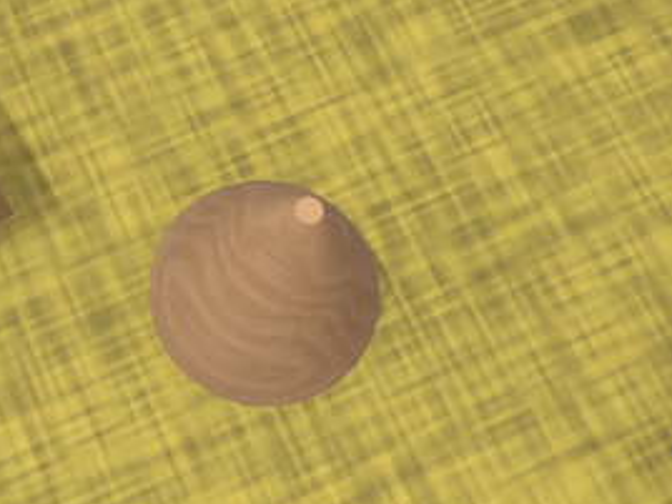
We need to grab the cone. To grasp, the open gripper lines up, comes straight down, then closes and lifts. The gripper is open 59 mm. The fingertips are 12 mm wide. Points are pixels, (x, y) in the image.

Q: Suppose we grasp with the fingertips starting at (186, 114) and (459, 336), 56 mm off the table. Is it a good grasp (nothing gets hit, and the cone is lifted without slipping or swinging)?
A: Yes.
